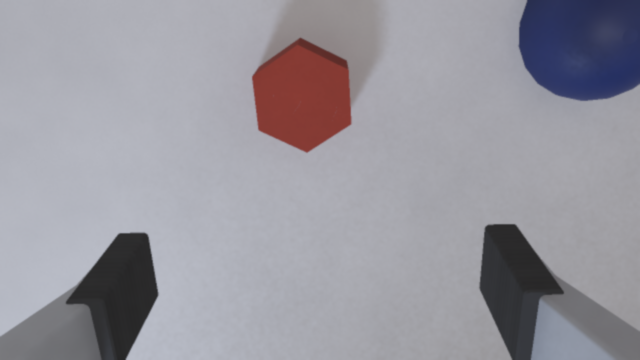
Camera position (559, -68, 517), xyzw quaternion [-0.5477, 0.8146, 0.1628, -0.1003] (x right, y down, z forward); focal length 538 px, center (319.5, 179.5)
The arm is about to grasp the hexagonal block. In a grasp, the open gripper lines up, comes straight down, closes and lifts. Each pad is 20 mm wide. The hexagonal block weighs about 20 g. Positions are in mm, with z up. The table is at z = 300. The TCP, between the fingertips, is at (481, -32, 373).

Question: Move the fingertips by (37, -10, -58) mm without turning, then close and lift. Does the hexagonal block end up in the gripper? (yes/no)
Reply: yes
